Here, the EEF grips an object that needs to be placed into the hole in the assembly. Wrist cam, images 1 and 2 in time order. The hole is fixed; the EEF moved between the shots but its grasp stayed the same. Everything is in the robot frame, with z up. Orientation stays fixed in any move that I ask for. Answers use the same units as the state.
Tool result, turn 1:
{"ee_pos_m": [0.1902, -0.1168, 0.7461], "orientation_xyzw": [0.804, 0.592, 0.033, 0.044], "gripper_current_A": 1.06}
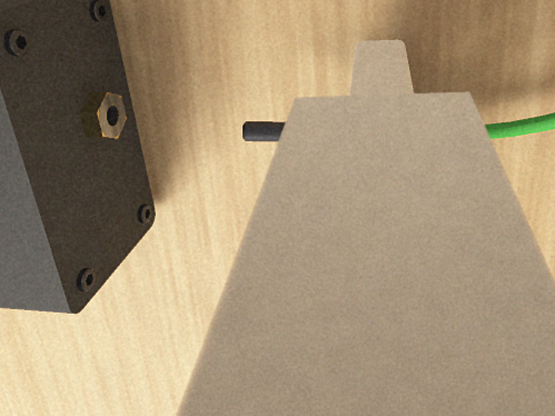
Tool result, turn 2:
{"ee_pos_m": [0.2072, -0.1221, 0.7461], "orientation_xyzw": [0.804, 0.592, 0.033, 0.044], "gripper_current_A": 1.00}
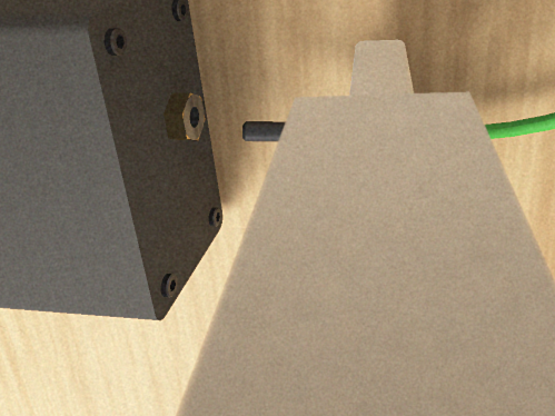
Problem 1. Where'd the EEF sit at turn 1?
[0.1902, -0.1168, 0.7461]

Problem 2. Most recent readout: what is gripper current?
1.00 A
